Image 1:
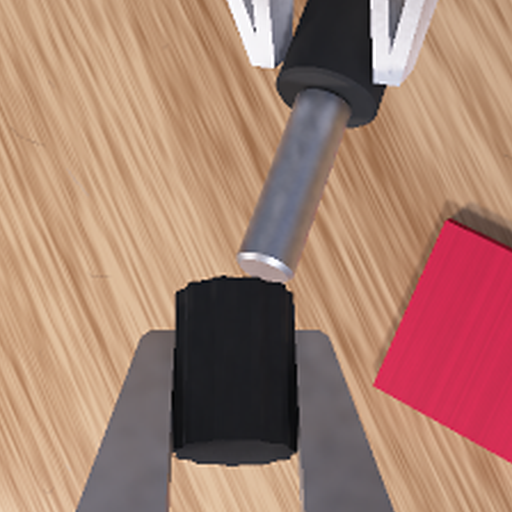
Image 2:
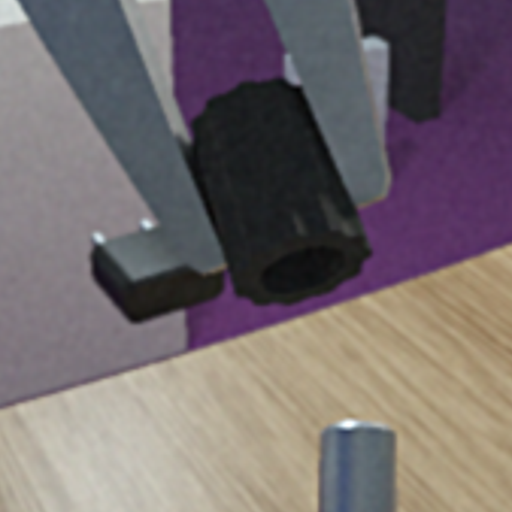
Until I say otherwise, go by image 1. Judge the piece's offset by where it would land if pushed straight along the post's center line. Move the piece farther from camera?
Yes
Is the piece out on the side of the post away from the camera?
No
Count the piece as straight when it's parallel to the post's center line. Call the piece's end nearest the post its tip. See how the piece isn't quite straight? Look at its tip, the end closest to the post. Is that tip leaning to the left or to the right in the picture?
Left
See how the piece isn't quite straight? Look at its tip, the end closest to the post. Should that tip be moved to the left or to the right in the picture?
Right
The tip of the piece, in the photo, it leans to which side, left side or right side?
left
